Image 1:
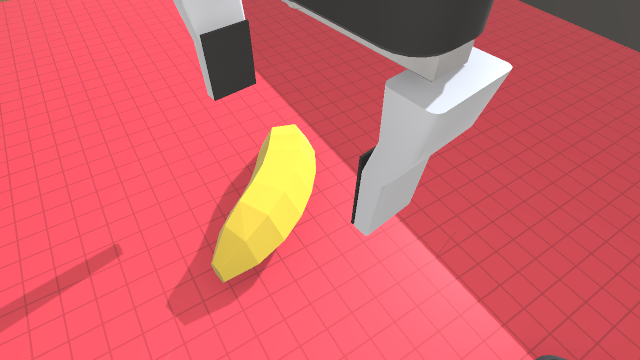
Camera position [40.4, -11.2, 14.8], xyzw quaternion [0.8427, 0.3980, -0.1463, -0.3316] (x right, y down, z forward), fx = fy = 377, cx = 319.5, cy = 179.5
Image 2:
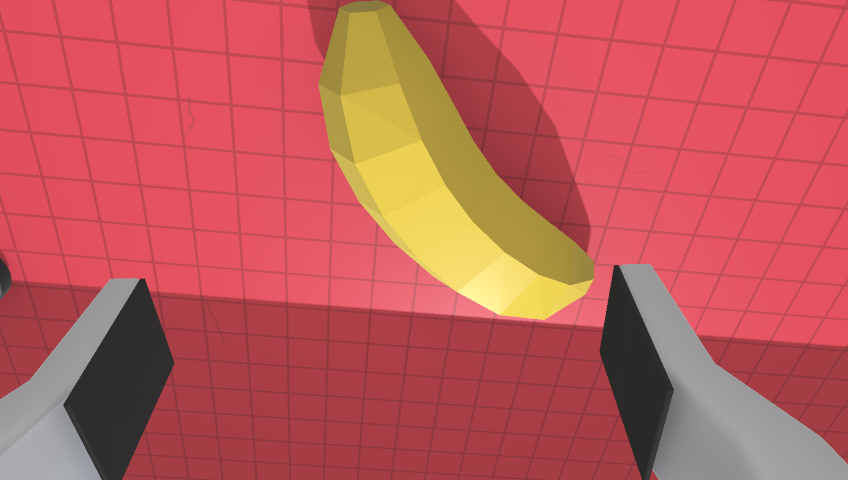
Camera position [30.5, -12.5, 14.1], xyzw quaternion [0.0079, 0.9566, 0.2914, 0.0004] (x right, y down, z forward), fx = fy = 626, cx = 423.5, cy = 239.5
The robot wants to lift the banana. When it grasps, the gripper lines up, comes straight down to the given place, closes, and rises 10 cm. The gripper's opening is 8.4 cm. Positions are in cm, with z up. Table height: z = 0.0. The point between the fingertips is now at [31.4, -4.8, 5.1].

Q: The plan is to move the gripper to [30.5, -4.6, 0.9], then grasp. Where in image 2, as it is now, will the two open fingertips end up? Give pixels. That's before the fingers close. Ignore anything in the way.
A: [257, 212] and [599, 202]

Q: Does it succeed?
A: Yes

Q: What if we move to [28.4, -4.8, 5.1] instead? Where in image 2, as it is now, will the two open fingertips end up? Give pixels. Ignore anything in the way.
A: [321, 320] and [769, 308]

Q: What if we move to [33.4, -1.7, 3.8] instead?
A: [128, 389] and [488, 380]

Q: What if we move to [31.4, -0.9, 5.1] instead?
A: [203, 452] and [580, 443]
